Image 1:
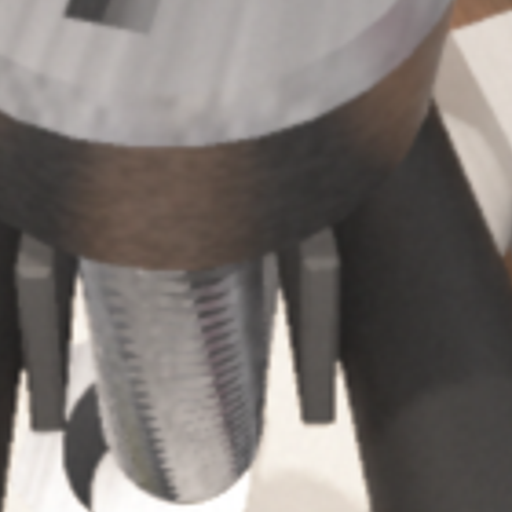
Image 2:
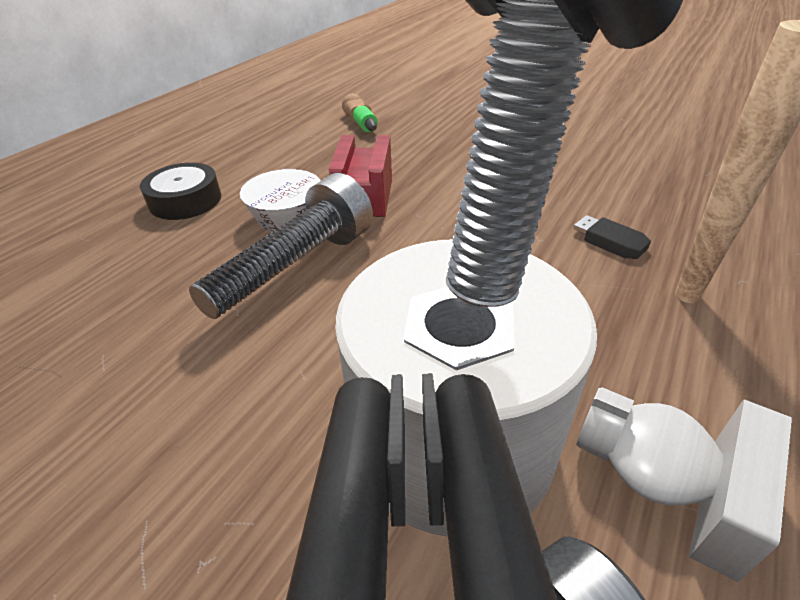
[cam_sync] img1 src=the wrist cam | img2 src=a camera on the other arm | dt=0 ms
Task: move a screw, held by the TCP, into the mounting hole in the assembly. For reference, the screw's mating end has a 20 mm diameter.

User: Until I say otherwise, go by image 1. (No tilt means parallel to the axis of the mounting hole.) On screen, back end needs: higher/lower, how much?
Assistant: Lower, 9.6°

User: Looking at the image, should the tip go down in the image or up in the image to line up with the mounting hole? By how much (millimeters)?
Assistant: 0.5 mm down

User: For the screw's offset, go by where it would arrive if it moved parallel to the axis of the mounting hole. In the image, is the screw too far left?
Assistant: No

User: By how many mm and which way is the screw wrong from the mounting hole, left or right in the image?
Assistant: 6.4 mm right
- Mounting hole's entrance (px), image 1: (138, 447)
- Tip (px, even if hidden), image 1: (184, 424)
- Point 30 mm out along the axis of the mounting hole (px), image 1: (128, 412)
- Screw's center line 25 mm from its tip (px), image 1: (181, 350)
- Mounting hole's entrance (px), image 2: (460, 321)
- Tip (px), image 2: (481, 286)
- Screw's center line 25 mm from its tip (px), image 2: (502, 199)
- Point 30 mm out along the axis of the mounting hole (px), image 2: (466, 235)
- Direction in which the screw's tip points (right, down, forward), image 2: [-0.10, 0.81, 0.58]
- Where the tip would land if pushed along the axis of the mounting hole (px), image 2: (476, 332)
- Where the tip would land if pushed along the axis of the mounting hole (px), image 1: (184, 443)

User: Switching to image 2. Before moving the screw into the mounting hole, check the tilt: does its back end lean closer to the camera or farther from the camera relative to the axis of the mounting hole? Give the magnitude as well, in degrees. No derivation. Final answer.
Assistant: 7.1 degrees farther
